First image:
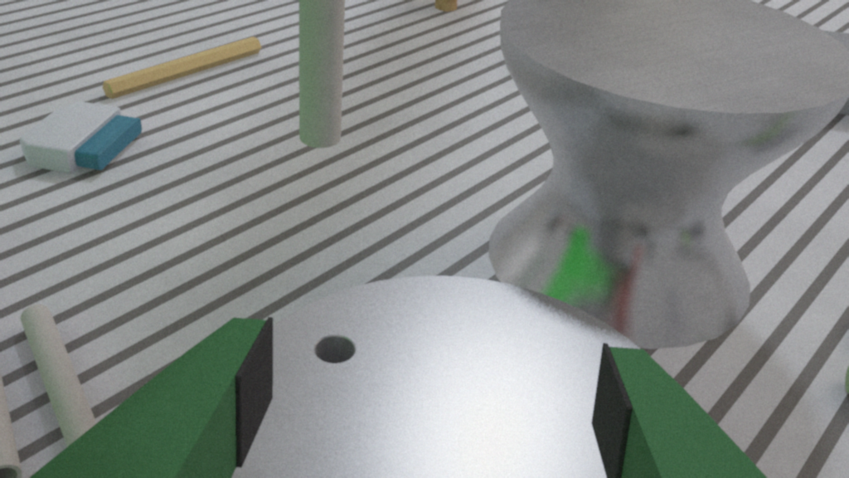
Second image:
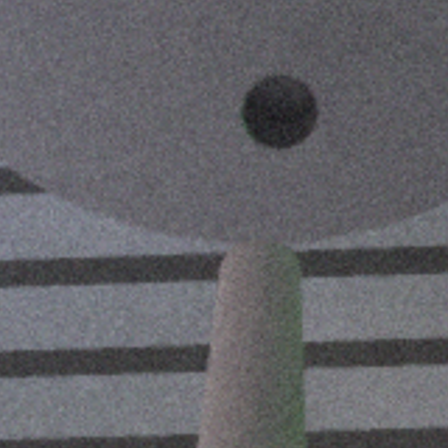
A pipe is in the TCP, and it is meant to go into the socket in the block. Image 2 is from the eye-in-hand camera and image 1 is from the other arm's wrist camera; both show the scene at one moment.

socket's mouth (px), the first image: [335, 348]
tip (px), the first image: [320, 137]
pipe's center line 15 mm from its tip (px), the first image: [321, 59]
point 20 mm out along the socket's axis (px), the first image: [335, 271]
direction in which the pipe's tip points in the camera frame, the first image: [-0.09, 0.80, 0.60]
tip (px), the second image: [260, 277]
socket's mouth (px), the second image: [280, 112]
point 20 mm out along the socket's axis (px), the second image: [277, 153]
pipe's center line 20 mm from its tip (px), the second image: [257, 335]
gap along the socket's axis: 46.4 mm
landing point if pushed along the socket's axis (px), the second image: [271, 162]
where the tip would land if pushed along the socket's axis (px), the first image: [320, 333]

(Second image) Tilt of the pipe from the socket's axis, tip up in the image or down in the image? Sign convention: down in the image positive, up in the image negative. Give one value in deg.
2

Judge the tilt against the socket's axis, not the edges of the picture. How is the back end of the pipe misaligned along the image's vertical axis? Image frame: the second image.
Tilted up

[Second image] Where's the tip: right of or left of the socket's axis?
left

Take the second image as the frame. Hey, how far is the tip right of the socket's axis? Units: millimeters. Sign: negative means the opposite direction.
-1.0

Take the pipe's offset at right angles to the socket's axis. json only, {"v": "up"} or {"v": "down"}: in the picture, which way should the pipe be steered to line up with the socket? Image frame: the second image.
{"v": "up"}

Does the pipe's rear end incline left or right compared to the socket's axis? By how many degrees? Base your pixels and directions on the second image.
1 degree right
